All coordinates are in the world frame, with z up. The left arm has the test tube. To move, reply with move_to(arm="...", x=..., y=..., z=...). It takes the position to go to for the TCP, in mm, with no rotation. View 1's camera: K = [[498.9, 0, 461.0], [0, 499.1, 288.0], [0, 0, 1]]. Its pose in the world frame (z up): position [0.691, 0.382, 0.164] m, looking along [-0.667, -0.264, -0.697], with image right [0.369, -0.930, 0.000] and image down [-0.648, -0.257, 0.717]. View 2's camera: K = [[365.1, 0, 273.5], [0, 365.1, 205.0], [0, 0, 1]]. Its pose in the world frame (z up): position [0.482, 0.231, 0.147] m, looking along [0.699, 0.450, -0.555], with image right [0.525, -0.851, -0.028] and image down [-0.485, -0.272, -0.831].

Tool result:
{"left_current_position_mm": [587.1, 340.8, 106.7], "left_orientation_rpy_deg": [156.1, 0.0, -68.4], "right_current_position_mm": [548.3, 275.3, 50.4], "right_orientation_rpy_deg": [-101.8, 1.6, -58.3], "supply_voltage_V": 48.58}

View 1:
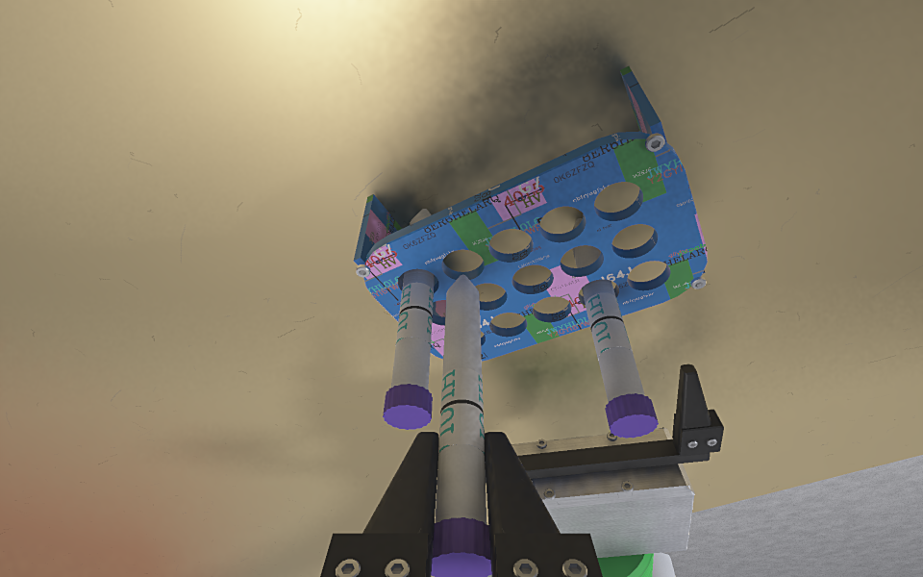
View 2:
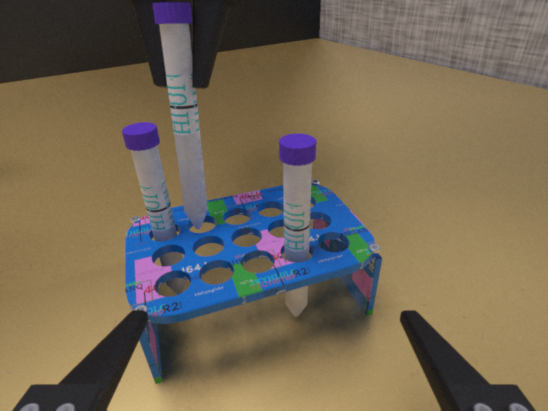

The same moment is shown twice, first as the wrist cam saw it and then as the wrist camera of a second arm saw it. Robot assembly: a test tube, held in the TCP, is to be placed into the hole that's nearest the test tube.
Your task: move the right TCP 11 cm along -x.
move_to(arm="right", x=438.3, y=275.3, z=50.4)
